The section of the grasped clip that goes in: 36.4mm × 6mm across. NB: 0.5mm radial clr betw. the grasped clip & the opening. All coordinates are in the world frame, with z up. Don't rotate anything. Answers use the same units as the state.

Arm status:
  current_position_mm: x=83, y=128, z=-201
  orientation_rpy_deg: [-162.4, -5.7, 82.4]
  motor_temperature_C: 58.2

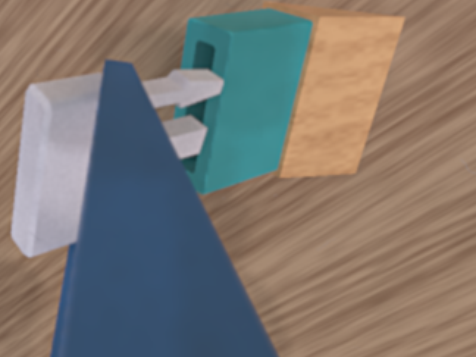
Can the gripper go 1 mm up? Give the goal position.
x=83, y=128, z=-200
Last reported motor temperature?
58.2 C
